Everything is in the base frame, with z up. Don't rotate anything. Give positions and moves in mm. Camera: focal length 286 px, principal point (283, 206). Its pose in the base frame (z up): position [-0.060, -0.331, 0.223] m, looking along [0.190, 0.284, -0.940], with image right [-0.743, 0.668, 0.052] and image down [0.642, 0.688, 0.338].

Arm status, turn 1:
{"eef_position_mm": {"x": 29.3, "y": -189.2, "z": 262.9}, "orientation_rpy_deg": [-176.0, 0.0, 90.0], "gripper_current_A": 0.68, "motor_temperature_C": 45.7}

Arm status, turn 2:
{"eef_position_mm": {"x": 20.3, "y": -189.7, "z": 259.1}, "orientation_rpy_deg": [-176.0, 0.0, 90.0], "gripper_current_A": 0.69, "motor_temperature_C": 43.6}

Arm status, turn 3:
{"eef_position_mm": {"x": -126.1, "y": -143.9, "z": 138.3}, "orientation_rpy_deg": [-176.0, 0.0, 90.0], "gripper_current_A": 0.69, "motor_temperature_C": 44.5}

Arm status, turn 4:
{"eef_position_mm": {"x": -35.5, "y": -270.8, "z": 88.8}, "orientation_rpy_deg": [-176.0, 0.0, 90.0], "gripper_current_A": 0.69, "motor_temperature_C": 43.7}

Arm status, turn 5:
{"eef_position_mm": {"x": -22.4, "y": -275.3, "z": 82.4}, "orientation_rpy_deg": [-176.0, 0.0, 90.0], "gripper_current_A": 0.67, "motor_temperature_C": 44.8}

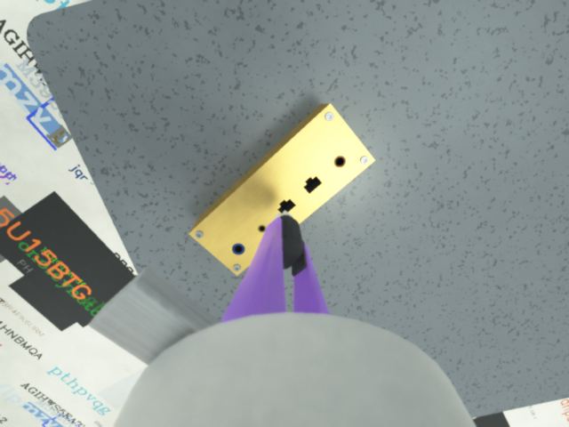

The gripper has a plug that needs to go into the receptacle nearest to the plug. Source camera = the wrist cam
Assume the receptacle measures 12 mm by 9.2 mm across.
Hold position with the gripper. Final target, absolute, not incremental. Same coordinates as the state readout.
{"x": -22.4, "y": -275.3, "z": 82.4}
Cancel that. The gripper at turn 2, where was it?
{"x": 20.3, "y": -189.7, "z": 259.1}
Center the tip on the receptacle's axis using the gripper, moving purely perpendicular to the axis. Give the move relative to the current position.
{"x": -2.7, "y": 2.6, "z": 0.0}
